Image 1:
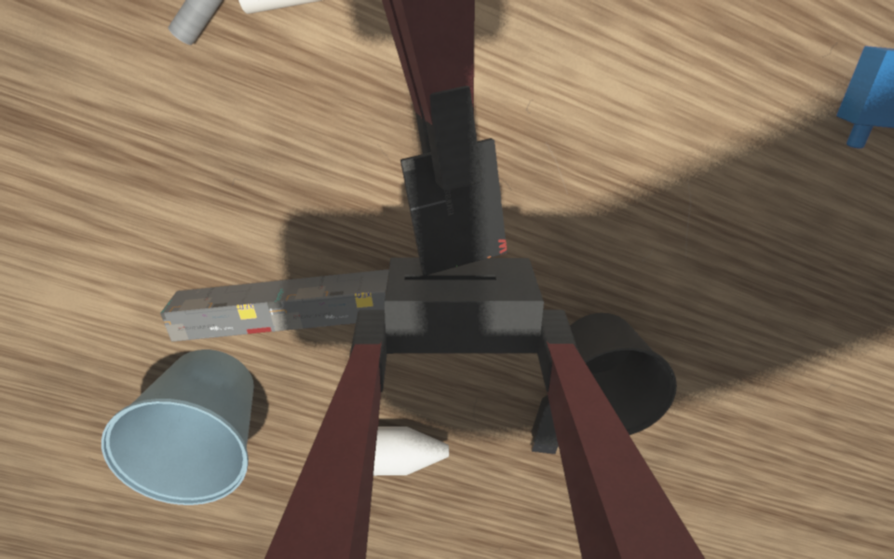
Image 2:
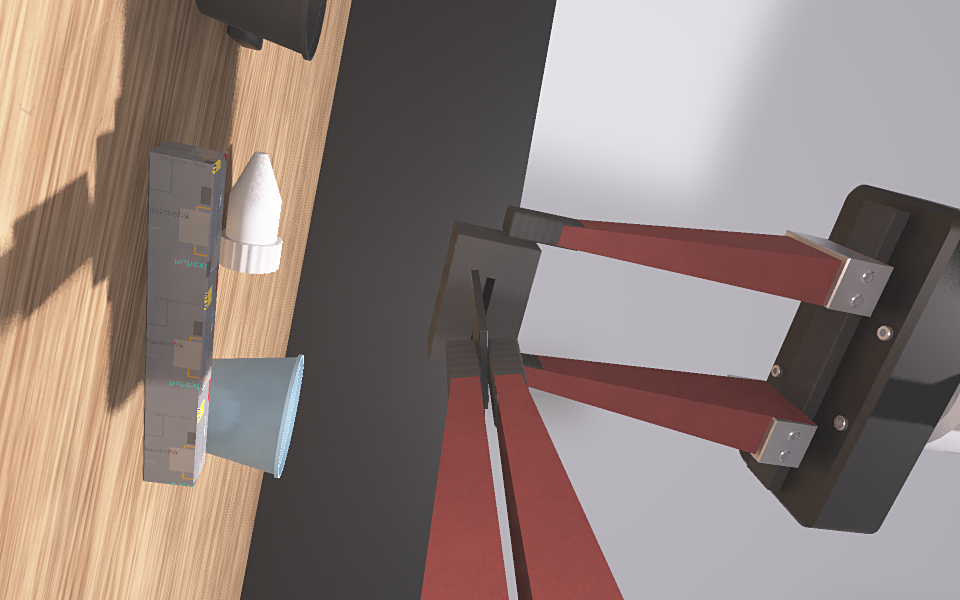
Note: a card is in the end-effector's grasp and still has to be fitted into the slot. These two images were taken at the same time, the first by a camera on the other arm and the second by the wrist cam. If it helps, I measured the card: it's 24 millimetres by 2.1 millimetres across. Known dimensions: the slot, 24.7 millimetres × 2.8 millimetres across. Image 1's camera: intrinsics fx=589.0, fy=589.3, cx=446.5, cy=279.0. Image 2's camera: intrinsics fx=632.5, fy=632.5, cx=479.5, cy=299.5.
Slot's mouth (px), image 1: (450, 277)
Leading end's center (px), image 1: (464, 263)
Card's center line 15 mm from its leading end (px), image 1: (457, 212)
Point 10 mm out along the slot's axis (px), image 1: (450, 243)
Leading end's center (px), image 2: (475, 306)
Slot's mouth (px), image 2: (481, 316)
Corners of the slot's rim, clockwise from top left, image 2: (486, 277), (495, 279), (475, 354), (467, 352)
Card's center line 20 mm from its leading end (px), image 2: (480, 344)
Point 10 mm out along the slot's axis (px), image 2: (484, 329)
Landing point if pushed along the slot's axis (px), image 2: (474, 302)
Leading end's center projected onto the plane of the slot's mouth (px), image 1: (464, 272)
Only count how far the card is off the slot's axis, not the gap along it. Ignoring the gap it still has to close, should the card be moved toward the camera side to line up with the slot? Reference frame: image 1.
Yes
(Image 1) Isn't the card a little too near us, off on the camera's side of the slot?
No
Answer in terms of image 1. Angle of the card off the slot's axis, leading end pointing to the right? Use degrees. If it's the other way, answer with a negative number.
9
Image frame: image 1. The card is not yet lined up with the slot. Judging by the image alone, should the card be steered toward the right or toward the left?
Toward the left
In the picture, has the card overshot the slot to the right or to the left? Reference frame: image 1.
It has overshot to the right.
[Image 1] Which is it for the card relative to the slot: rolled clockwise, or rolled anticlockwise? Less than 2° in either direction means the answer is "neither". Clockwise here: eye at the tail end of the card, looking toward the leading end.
Anticlockwise
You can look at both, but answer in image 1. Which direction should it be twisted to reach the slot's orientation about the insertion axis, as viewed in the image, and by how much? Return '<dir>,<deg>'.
clockwise,15
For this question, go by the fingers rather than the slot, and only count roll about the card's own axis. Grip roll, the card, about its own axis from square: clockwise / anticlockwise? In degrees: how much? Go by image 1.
0°
